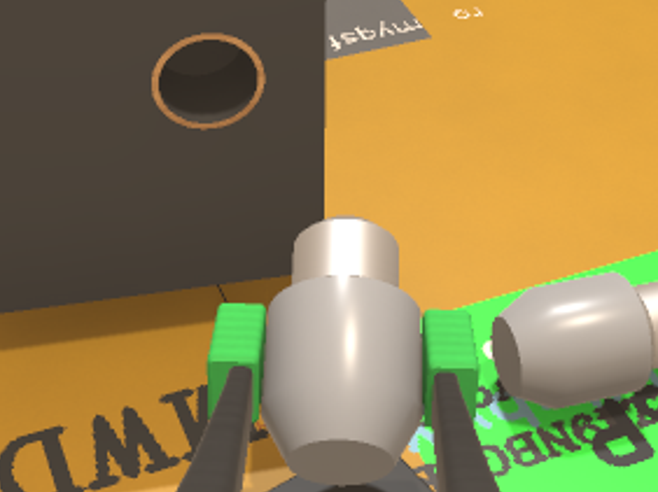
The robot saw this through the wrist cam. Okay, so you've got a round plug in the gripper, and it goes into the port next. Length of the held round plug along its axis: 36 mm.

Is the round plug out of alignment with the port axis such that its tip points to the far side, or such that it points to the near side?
near side

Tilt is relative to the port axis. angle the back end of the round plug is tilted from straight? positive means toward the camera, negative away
-11°

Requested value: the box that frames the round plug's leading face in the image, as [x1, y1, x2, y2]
[310, 215, 383, 257]

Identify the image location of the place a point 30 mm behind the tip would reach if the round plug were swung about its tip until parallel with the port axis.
(395, 386)

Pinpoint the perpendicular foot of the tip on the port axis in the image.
(238, 208)

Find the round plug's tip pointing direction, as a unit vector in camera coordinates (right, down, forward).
[0.01, -0.84, 0.55]

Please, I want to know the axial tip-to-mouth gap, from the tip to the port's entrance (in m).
0.032 m

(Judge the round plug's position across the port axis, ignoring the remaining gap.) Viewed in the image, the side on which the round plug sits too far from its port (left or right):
Right

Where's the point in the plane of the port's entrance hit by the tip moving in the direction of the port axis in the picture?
(306, 113)

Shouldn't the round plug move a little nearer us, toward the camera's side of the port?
Yes

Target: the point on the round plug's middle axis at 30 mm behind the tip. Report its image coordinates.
(341, 419)

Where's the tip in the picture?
(346, 237)
